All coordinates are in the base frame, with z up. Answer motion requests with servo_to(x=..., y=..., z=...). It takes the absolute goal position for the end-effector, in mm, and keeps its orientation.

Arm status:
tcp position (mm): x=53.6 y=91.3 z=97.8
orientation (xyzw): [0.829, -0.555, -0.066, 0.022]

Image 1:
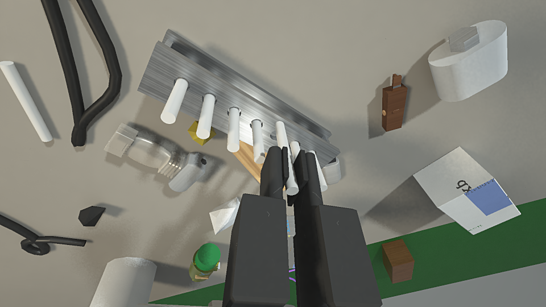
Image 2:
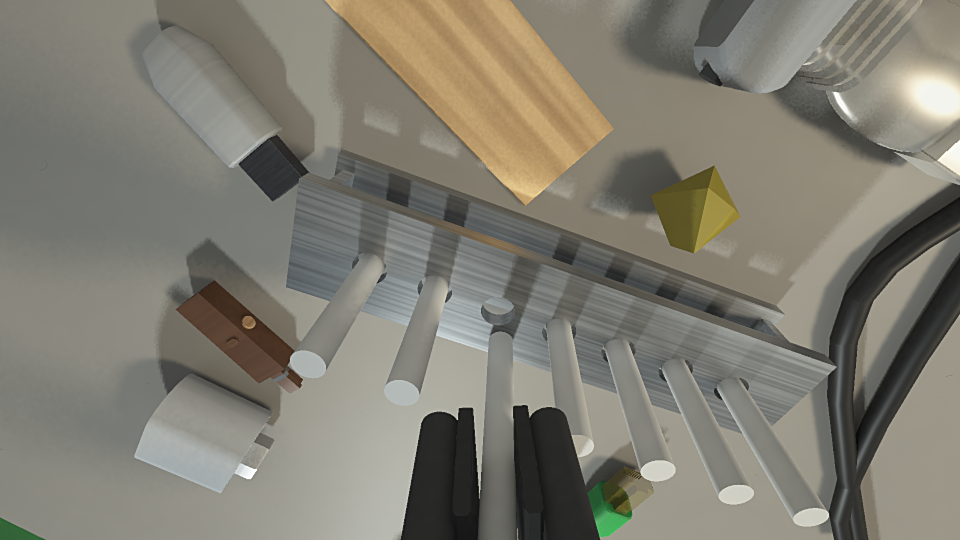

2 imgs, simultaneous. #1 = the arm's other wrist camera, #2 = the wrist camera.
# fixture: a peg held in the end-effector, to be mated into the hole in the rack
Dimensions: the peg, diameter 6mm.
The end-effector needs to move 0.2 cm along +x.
servo_to(x=55.6, y=91.3, z=97.8)
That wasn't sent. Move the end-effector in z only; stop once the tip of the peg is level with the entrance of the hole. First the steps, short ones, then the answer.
Now at x=53.6 y=91.3 z=97.8
Move by x=0.0 y=0.0 z=-0.5
x: 53.6 + 0.0 = 53.6
y: 91.3 + 0.0 = 91.3
z: 97.8 - 0.5 = 97.3
=> servo_to(x=53.6, y=91.3, z=97.3)
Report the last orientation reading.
[0.829, -0.555, -0.066, 0.022]
